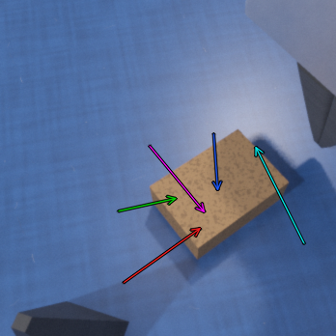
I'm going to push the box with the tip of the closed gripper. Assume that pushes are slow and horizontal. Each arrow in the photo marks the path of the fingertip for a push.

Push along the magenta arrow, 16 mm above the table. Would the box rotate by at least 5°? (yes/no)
yes
